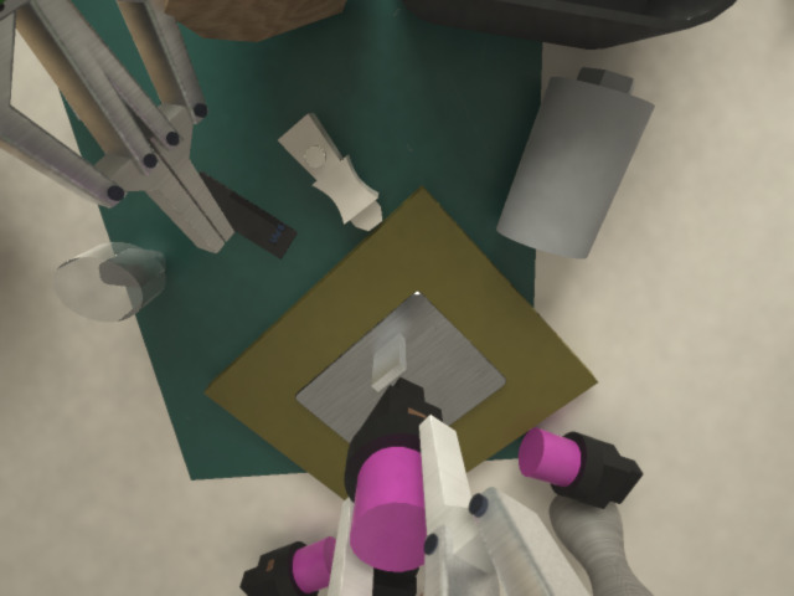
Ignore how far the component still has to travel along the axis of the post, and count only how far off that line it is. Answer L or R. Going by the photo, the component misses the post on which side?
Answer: R
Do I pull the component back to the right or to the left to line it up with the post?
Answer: left
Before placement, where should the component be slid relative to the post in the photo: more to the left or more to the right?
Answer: It should be slid more to the left.
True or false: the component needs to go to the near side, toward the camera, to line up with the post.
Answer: False
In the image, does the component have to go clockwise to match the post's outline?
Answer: Yes.
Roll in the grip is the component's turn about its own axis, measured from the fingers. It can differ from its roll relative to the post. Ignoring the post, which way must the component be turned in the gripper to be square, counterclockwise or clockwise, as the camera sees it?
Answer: It must be turned clockwise in the gripper.
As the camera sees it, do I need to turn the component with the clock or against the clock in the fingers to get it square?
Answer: with
